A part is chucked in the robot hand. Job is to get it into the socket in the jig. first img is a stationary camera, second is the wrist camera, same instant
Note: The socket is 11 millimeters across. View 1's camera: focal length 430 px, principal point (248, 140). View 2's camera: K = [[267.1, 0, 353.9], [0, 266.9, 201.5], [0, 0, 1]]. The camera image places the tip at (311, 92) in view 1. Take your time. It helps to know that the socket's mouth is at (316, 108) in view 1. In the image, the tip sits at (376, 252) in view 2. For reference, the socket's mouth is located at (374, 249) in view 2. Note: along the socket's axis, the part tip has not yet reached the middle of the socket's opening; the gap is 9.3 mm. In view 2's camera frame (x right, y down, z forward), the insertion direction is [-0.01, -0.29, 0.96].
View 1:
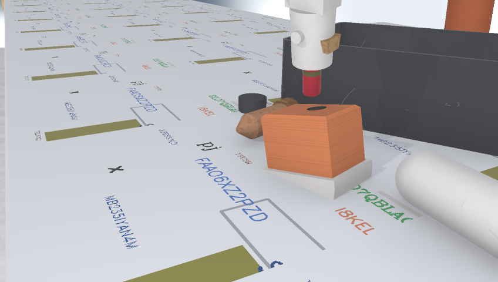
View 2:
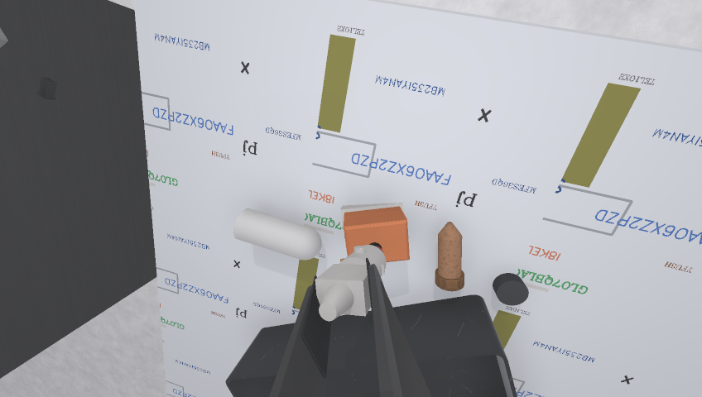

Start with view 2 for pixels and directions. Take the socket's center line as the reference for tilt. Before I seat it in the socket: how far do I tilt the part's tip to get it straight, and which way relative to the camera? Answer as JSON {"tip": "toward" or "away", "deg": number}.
{"tip": "toward", "deg": 14}
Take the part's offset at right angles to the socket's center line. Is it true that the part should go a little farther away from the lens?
Yes
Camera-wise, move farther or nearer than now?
Farther
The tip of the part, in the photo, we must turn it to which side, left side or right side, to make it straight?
left
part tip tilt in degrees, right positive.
16
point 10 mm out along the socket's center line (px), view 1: (314, 90)
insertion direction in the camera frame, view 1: [0.14, 0.96, 0.24]
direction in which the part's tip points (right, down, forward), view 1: [0.07, 0.81, 0.58]
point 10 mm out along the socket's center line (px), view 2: (375, 256)
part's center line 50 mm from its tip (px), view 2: (353, 280)
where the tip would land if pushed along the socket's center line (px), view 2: (375, 246)
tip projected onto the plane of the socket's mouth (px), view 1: (313, 109)
